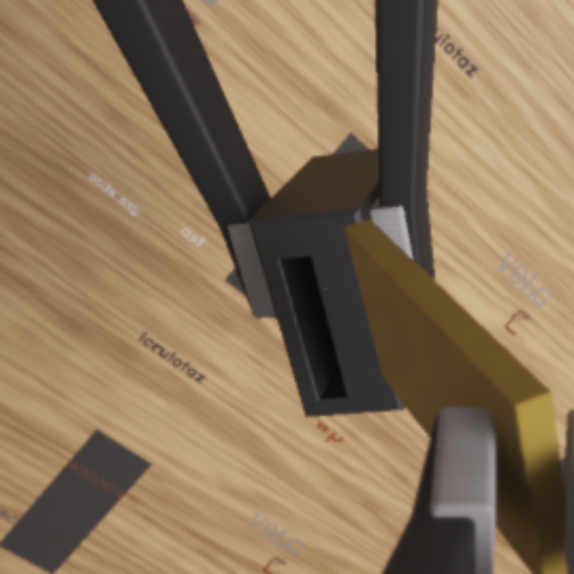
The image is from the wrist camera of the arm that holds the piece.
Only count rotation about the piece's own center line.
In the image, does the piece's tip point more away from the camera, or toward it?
Away
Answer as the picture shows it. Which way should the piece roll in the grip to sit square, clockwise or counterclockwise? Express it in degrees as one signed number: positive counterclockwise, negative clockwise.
-10
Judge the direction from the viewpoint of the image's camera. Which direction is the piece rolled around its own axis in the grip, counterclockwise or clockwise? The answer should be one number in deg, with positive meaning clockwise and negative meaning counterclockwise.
-10
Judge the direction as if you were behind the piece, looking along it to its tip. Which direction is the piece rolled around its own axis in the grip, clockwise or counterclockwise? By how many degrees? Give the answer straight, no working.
10° counterclockwise
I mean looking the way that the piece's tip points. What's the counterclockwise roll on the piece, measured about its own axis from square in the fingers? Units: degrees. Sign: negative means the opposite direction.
10
